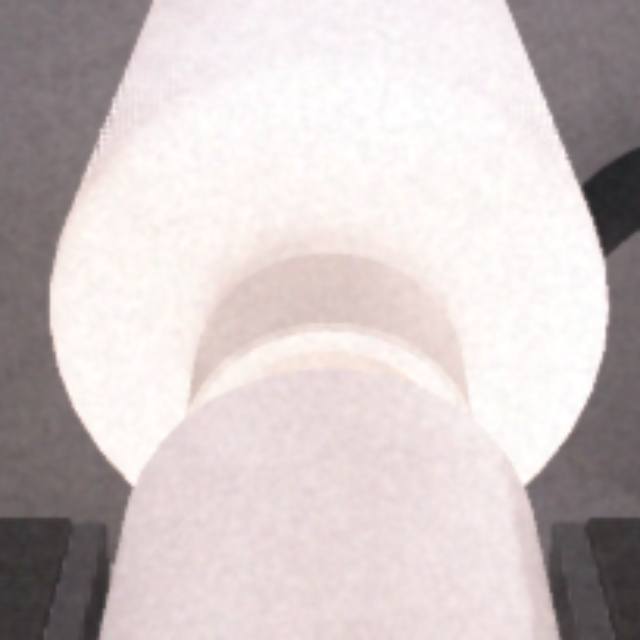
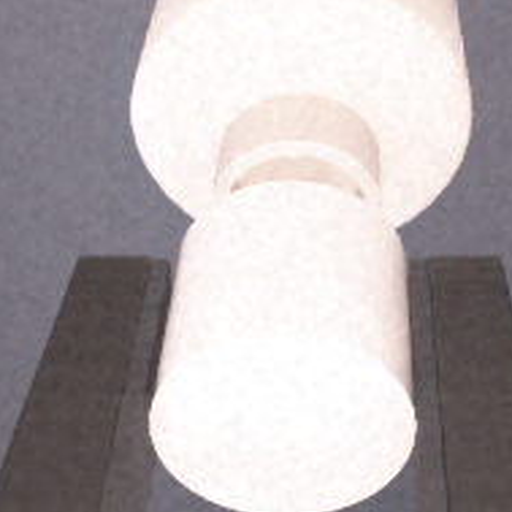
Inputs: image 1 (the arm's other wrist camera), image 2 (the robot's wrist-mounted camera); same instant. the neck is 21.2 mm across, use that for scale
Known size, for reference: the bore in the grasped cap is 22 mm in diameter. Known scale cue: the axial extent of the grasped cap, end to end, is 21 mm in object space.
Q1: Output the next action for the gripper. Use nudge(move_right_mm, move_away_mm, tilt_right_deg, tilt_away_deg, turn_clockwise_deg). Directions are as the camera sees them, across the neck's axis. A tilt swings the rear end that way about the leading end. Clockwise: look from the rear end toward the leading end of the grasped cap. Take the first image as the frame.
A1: nudge(0.0, 0.4, 0, 0, 0)
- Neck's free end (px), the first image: (328, 459)
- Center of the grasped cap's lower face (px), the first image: (329, 549)
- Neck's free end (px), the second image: (296, 210)
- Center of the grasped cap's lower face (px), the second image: (292, 267)
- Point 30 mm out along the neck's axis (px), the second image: (283, 422)
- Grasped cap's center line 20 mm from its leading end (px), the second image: (283, 416)
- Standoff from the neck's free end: 9.0 mm
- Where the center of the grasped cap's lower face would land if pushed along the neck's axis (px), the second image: (296, 212)
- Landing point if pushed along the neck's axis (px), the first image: (329, 454)
